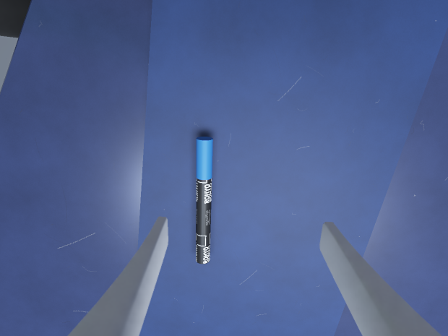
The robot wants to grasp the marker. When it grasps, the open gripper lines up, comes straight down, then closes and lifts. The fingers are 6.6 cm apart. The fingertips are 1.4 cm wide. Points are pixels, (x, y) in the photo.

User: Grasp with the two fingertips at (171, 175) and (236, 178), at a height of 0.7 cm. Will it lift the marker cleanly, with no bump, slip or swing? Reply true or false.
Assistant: true
